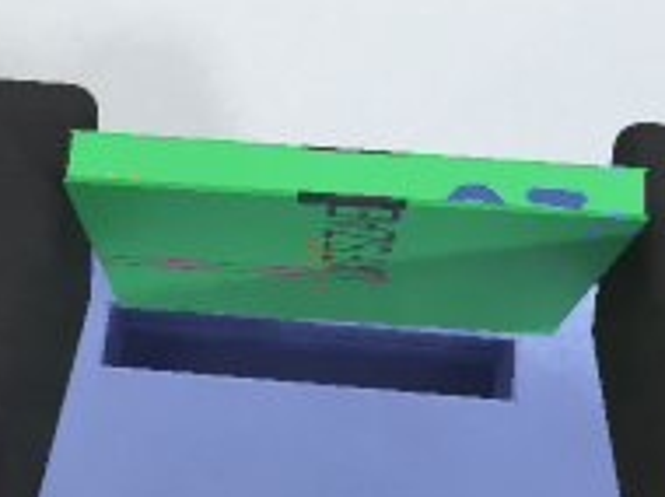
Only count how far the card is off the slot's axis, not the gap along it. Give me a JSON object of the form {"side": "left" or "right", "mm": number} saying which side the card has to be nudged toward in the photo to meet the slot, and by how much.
{"side": "left", "mm": 1.3}
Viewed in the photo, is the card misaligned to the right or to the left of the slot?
Right
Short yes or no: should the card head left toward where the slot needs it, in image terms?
Yes
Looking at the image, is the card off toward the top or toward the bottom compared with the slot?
It's off toward the top of the image.
